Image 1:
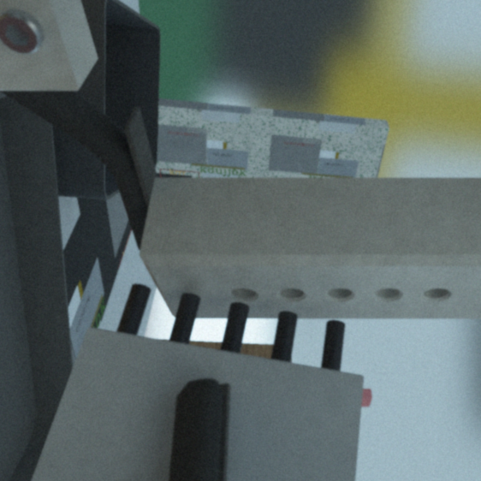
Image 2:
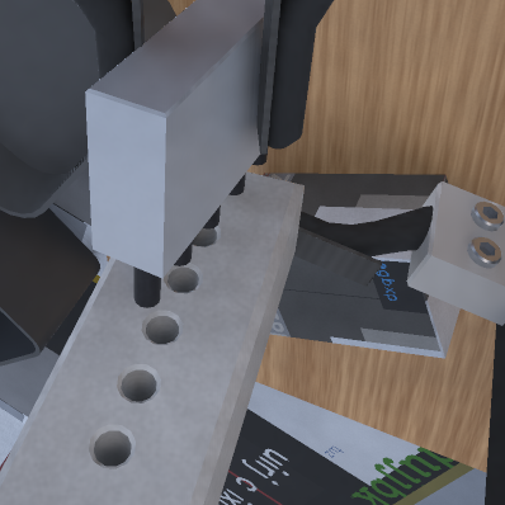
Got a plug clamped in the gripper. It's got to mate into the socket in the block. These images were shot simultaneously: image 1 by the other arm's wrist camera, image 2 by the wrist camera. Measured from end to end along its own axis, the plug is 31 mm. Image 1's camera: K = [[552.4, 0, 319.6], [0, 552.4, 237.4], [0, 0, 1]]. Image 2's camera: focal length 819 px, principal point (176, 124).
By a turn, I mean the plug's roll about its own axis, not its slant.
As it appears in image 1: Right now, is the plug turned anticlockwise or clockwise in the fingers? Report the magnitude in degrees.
clockwise, 29°

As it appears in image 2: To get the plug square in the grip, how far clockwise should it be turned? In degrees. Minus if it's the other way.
-29

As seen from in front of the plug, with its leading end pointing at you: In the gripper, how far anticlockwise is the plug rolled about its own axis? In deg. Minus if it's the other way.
+29
